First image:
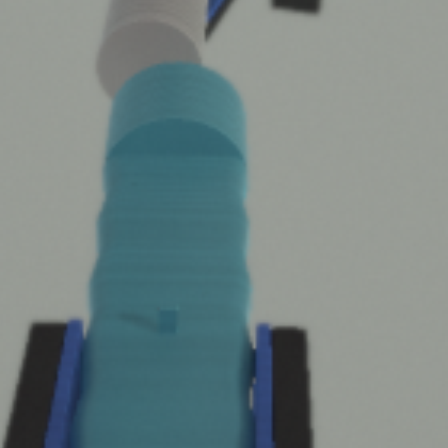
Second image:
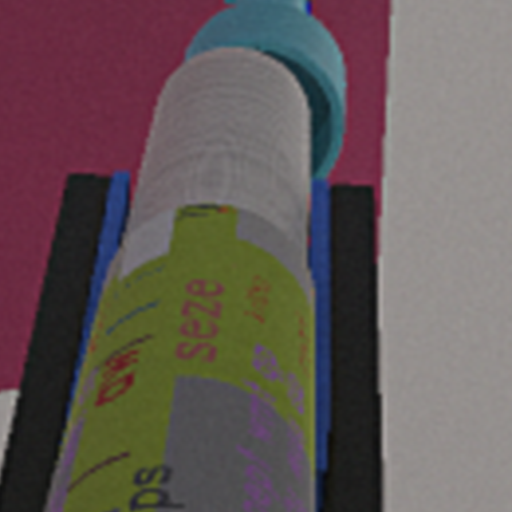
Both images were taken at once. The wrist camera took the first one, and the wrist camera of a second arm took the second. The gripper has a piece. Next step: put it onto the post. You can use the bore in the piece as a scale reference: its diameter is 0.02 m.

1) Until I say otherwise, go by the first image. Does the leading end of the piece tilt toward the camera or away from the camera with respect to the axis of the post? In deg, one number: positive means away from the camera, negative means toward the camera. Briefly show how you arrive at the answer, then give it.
Leading end at (178, 120)
50 mm back along its center line: (169, 318)
If it were straight, that would be at (159, 310)
The difference has a component of 7.8 px away from the camera
At about 6.04 px/mm, that's 7.8 / 6.04 = 1.3 mm
Its back end leans asin(1.3 / 50) = 1° that way, so its leading end points toward the camera
=> -1
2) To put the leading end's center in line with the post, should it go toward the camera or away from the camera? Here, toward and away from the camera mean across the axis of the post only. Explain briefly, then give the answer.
The first image: leading end at (178, 120), post at (149, 68)
The second image: leading end at (255, 125), post at (232, 121)
Let g be the gap along the axis, d the offset away from the first image's camera, and s the offset to the right in the first image
s ≈ 5.9 mm
In the first image it looks 7.9 mm out along the axis: 0.48 g + 0.88 d - 0.02 s = 7.9
In the second image it looks 3.0 mm across the axis (right is positive): 0.98 d + 0.18 s = 3.0
Solving: g = 13.1 mm, d = 2.0 mm
=> toward
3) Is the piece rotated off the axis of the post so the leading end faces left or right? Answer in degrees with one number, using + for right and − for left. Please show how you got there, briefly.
Leading end at (178, 120)
50 mm back along its center line: (169, 318)
If it were straight, that would be at (159, 310)
The difference has a component of 10.9 px right
At about 7.46 px/mm, that's 10.9 / 7.46 = 1.5 mm
Its back end leans asin(1.5 / 50) = 2° that way, so its leading end points left
=> -2
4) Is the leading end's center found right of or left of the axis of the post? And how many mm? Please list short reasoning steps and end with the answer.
Leading end at (178, 120), post at (149, 68)
Gap along the axis ≈ 13.1 mm
Pushed straight on, it lands at (181, 82)
Its miss has a component of 33.8 px right
Scale that way ≈ 5.73 px/mm
Offset = 33.8 / 5.73 = 5.9 mm
=> right, 5.9 mm
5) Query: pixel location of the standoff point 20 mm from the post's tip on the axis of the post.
(140, 127)
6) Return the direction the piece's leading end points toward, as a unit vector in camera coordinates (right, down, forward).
[-0.05, -0.44, 0.90]
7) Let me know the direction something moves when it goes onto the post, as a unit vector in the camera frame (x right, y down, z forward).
[-0.02, -0.41, 0.91]
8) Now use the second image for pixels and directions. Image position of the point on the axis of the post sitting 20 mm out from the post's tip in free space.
(239, 63)
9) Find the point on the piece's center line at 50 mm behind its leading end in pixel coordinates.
(275, 13)
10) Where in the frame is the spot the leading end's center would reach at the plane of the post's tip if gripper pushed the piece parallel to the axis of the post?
(251, 166)
